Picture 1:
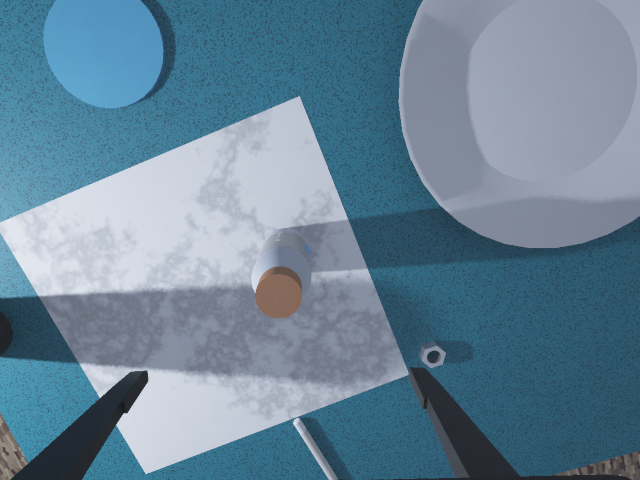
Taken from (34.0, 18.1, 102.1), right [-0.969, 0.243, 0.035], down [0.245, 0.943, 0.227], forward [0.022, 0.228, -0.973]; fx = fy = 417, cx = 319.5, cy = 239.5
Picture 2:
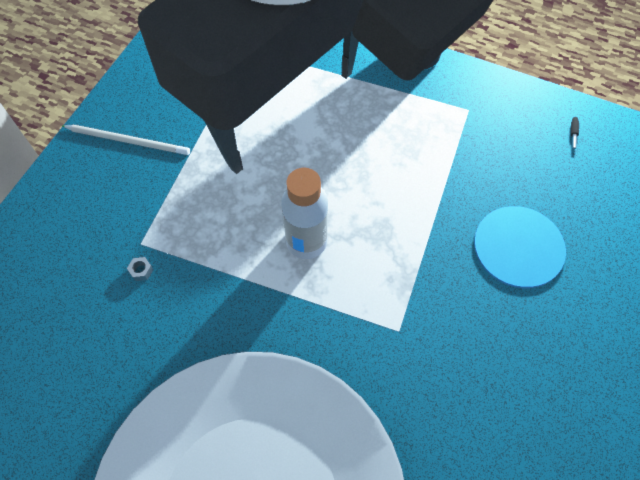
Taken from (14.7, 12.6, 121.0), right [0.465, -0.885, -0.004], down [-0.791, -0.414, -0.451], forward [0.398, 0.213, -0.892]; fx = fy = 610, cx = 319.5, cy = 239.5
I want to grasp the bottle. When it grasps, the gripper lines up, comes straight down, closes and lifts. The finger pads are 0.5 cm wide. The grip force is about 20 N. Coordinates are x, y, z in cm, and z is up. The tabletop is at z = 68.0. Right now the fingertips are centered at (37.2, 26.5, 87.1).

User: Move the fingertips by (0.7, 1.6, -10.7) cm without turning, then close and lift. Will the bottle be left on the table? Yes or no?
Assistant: Yes

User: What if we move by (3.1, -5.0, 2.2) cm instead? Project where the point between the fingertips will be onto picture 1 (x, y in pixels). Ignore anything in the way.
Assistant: (140, 298)

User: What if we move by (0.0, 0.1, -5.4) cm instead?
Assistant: (286, 319)
